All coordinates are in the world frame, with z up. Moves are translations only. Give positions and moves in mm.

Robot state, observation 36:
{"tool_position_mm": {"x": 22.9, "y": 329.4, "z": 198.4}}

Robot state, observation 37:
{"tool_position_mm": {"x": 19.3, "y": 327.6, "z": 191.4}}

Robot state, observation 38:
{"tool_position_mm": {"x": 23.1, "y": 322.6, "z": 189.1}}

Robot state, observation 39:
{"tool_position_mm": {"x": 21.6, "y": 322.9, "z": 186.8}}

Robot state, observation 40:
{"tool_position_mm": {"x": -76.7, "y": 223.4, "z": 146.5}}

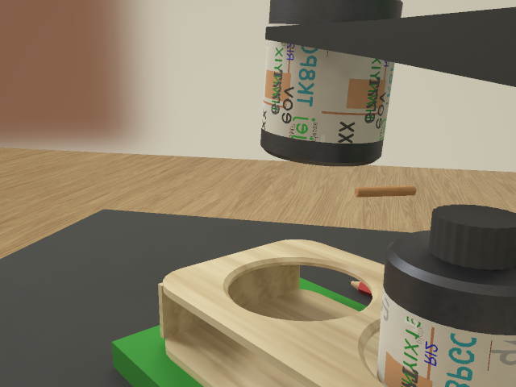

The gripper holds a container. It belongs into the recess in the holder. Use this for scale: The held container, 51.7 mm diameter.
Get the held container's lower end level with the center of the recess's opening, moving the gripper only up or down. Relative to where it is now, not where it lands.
{"x": 0.0, "y": 0.0, "z": -54.1}
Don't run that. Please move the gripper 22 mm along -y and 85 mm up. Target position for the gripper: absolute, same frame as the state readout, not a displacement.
{"x": -76.7, "y": 201.4, "z": 231.5}
